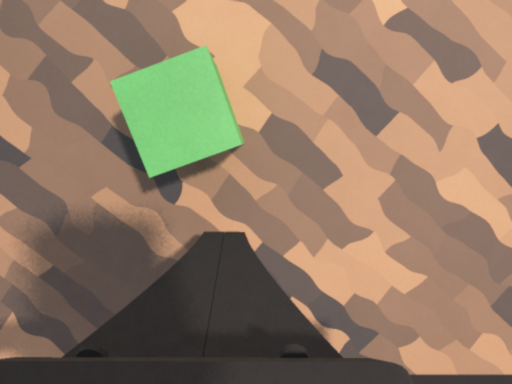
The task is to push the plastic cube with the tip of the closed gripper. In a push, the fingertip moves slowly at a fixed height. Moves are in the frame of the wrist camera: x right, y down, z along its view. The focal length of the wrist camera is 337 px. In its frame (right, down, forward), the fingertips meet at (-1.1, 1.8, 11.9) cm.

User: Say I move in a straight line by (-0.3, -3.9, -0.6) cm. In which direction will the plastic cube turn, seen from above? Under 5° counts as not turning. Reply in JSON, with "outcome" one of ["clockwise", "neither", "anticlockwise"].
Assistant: {"outcome": "anticlockwise"}
